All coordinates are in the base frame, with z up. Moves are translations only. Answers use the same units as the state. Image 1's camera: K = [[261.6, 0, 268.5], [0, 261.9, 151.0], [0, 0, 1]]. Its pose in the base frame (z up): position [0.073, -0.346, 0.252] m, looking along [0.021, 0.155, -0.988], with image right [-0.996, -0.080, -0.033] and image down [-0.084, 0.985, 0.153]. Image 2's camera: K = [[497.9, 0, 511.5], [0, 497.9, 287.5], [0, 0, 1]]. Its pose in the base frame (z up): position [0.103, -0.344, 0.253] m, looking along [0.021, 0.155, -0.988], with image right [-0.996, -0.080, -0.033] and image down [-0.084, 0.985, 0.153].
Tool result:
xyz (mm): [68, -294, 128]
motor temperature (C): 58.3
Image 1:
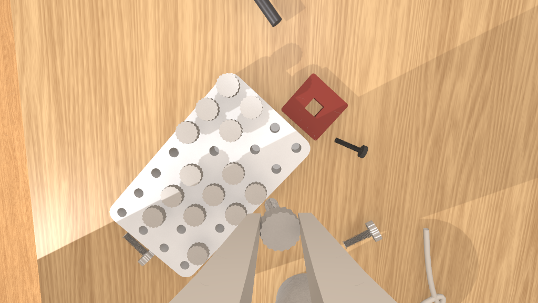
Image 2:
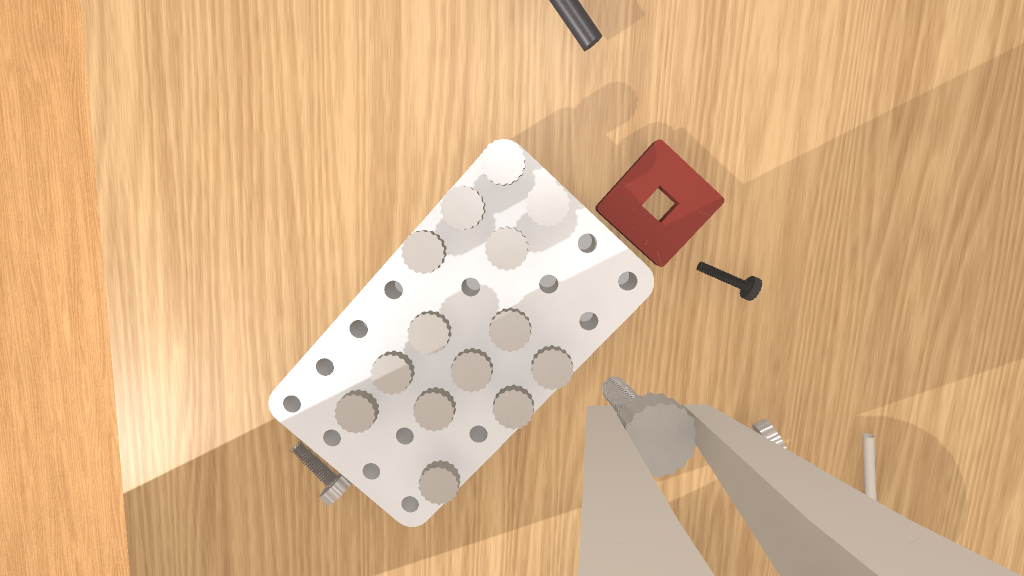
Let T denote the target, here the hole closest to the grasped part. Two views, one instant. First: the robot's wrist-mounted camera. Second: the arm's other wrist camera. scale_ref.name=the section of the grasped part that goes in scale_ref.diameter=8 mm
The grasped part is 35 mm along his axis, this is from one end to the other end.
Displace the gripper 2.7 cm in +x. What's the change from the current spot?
[27, 0, 0]
